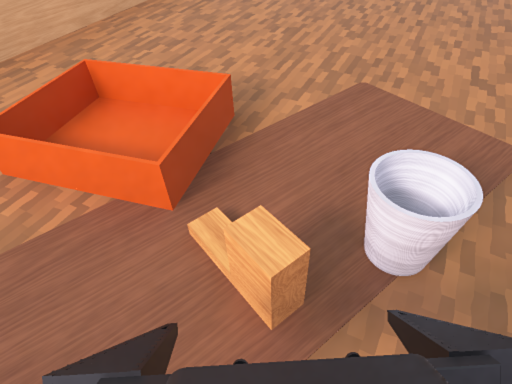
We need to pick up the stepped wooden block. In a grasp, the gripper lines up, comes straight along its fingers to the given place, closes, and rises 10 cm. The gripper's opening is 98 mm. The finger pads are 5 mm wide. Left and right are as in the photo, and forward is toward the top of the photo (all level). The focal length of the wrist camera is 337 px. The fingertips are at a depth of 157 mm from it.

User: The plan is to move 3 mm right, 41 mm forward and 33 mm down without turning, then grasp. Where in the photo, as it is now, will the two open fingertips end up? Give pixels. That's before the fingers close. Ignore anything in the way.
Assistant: (203, 286) and (361, 277)

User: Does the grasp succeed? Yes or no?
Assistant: No

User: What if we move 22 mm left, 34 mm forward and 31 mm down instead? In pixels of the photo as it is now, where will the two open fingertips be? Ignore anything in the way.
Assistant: (161, 295) and (322, 285)
